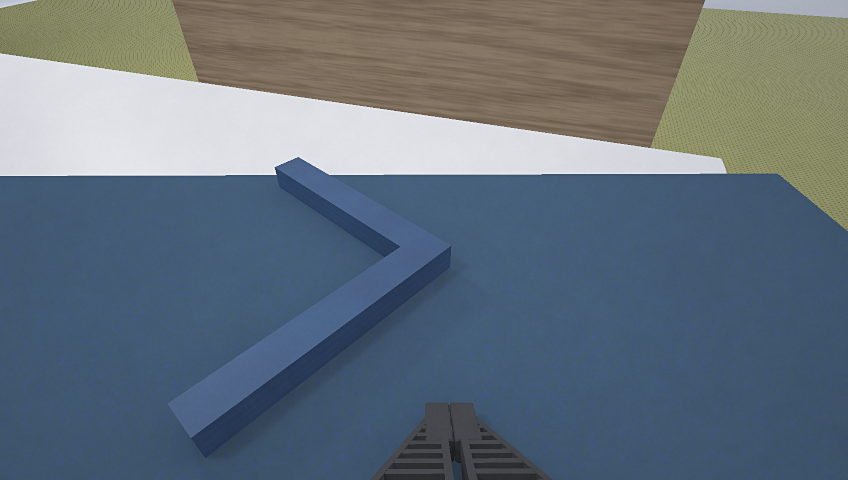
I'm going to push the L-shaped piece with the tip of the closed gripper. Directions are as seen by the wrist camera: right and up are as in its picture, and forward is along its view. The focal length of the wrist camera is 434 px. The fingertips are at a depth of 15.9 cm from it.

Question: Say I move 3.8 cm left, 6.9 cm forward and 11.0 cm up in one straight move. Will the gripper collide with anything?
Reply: No

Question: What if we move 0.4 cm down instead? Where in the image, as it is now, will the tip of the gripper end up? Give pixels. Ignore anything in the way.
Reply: (449, 422)

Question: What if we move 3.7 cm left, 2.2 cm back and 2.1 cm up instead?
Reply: (334, 372)

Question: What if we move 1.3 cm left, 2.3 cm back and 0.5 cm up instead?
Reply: (412, 425)

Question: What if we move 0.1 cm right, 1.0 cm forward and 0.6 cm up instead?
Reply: (451, 387)

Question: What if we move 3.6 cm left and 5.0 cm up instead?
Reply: (351, 275)
